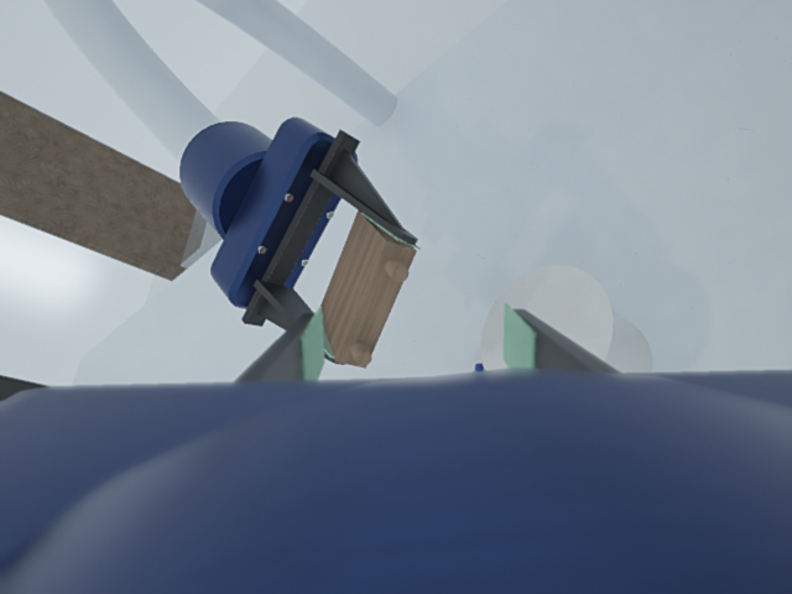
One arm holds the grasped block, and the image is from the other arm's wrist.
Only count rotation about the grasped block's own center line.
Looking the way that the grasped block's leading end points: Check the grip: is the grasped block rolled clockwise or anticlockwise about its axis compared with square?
clockwise
